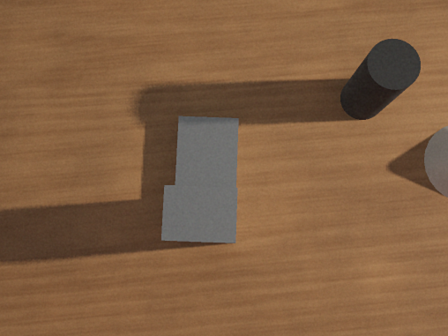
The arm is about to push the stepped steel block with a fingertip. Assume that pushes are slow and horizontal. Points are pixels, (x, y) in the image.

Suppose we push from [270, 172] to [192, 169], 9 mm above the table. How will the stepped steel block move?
It slides, and turns counterclockwise by about 40° (seen from above).
